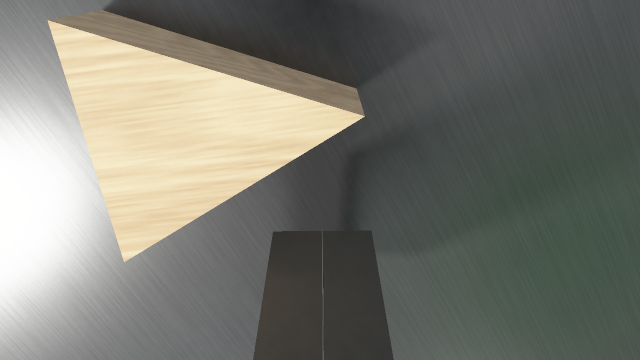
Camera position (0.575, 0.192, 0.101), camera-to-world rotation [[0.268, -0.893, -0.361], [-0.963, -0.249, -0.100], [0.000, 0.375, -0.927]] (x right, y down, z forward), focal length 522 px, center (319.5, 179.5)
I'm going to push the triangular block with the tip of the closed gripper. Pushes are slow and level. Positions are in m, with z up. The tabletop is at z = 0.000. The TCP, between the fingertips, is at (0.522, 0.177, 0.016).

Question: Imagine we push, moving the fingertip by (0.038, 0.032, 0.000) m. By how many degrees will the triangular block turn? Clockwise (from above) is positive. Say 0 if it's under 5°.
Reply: -58

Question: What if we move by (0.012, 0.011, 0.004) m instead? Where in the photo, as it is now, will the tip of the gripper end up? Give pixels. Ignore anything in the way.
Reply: (281, 221)
